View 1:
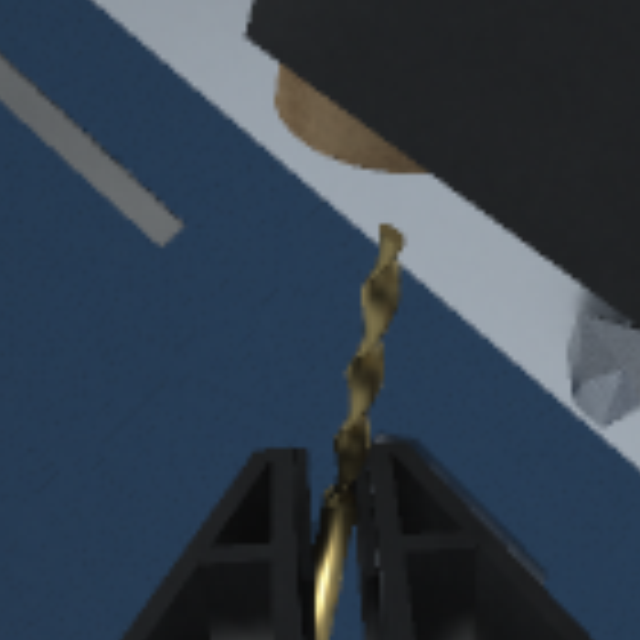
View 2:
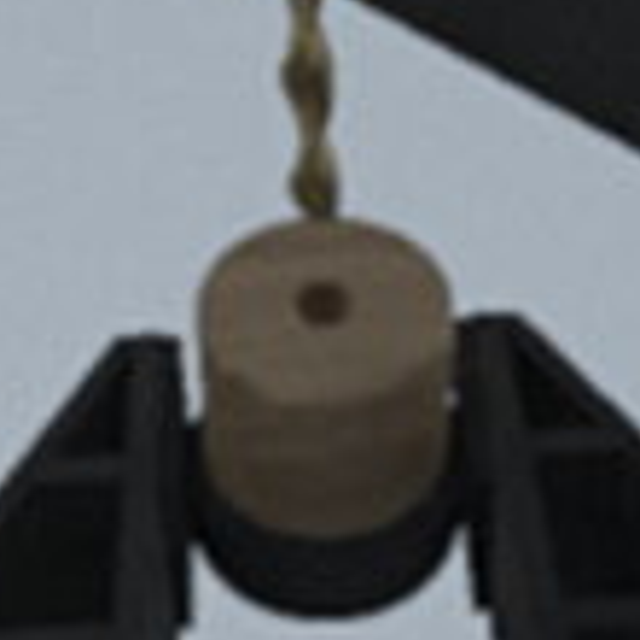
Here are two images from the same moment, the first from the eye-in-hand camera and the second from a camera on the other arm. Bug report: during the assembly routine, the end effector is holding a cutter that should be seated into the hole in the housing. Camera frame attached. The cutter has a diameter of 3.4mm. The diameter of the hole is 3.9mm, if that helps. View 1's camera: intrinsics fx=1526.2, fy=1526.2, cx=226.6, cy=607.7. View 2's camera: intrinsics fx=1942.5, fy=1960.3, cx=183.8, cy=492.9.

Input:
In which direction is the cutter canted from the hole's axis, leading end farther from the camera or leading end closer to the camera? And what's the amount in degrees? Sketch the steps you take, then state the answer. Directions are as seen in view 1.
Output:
Leading end at (391, 234)
30 mm back along its center line: (340, 499)
If it were straight, that would be at (339, 507)
The difference has a component of 8.5 px farther from the camera
At about 6.92 px/mm, that's 8.5 / 6.92 = 1.2 mm
Its tail end leans asin(1.2 / 30) = 2° that way, so its leading end points closer to the camera
So: closer, 2°
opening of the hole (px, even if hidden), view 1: (388, 116)
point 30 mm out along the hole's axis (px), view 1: (334, 423)
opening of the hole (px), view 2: (323, 303)
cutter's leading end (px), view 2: (315, 211)
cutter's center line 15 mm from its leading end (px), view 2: (302, 15)
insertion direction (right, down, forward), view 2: [0.06, 0.62, 0.78]
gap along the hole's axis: 10.2 mm
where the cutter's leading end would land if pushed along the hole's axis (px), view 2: (316, 324)
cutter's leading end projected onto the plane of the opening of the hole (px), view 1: (414, 118)
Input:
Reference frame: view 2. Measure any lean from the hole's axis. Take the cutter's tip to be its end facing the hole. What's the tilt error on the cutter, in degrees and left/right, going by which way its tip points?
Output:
2° right
